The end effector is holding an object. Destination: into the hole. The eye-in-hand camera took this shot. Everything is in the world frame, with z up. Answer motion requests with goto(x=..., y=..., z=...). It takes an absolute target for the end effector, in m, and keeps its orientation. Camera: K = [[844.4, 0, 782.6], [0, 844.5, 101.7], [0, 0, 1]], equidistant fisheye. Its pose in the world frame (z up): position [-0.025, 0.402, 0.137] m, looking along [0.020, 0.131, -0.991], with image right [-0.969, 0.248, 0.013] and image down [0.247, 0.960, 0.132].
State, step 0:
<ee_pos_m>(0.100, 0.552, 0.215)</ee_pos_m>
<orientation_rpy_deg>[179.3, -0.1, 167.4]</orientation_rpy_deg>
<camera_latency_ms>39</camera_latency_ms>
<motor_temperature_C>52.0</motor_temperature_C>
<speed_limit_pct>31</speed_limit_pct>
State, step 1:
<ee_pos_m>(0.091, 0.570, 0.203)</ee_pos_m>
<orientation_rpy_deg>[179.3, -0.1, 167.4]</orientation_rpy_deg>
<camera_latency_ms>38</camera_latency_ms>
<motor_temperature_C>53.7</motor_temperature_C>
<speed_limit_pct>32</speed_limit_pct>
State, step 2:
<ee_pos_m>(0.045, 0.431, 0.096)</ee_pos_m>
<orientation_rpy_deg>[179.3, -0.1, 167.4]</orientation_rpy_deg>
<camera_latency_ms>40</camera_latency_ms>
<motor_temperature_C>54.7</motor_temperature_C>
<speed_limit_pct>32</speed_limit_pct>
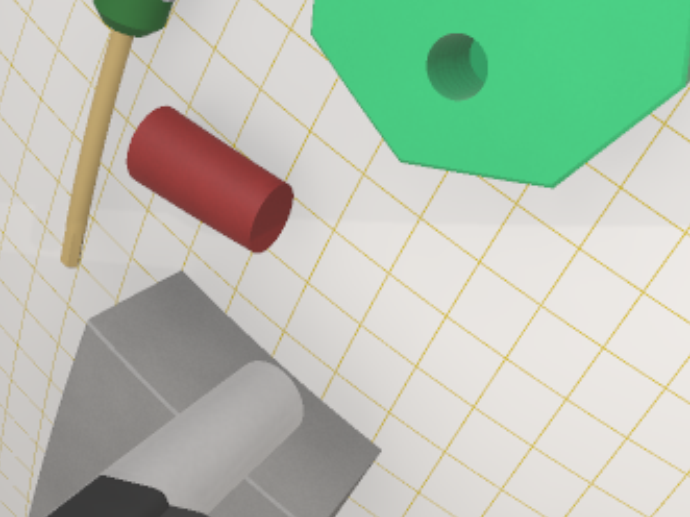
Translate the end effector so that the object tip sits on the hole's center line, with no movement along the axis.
goto(x=0.027, y=0.400, z=0.096)

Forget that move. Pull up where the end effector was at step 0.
(0.100, 0.552, 0.215)

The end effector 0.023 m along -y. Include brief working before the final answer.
Now at (0.045, 0.431, 0.096)
Move by (0.000, -0.023, 0.000)
x: 0.045 + 0.000 = 0.045
y: 0.431 - 0.023 = 0.408
z: 0.096 + 0.000 = 0.096
So: goto(x=0.045, y=0.408, z=0.096)
